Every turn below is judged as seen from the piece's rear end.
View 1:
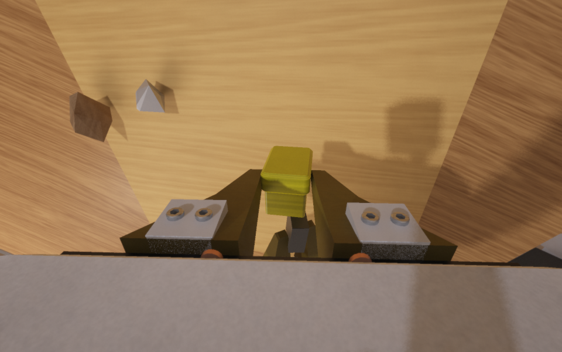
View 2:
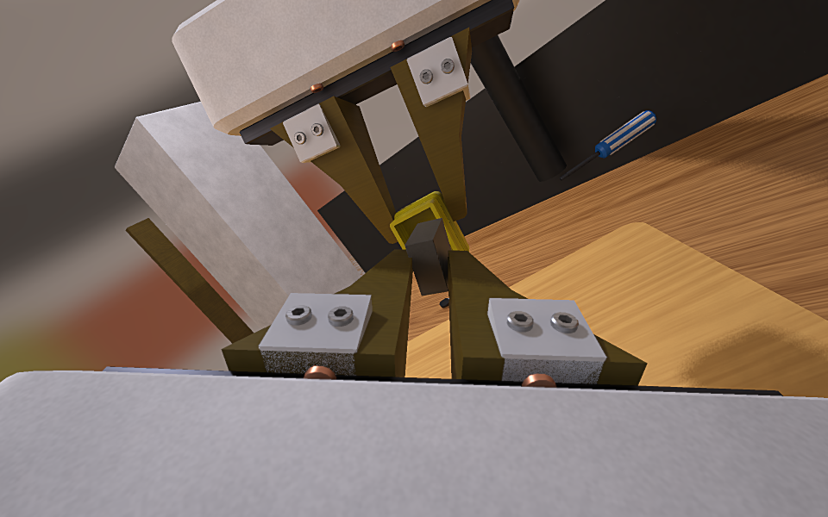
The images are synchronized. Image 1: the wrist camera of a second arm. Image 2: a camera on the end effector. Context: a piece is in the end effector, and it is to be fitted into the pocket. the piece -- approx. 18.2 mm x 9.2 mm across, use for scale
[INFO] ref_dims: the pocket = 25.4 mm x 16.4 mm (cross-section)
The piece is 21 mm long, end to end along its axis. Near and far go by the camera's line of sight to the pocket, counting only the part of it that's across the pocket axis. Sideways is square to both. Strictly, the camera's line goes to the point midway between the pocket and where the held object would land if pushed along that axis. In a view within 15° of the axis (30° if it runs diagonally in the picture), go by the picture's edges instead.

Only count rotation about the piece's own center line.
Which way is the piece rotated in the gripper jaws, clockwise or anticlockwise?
Anticlockwise
